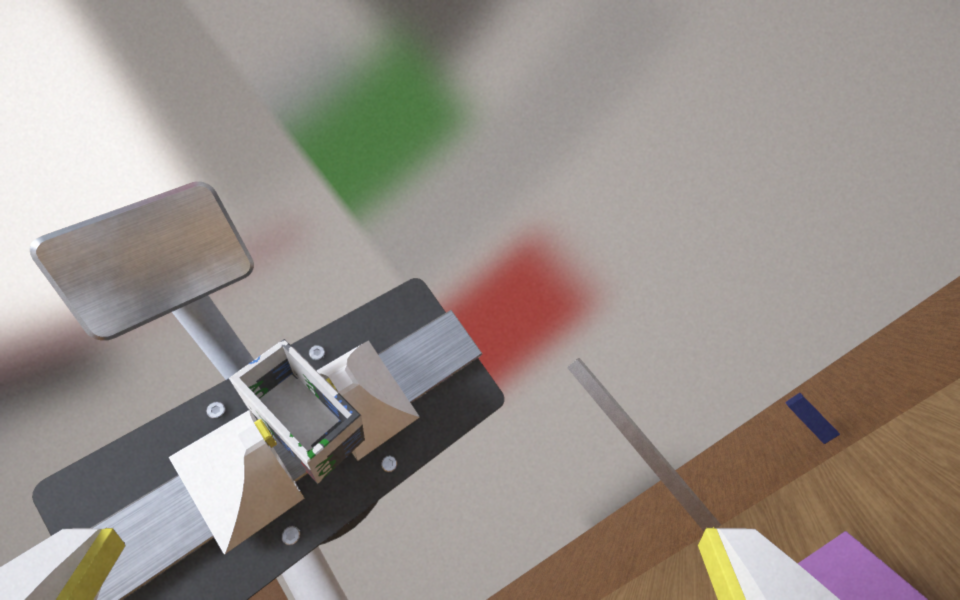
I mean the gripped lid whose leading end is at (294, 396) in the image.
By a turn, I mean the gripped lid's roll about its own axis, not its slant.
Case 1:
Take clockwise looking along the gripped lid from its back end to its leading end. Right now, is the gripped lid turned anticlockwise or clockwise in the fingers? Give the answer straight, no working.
clockwise

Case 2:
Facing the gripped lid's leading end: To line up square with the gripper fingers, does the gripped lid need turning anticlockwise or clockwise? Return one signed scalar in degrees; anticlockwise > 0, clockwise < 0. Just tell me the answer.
-9

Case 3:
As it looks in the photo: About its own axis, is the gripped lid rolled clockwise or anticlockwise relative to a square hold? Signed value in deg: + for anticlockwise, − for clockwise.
9

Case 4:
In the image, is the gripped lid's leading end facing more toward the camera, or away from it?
toward
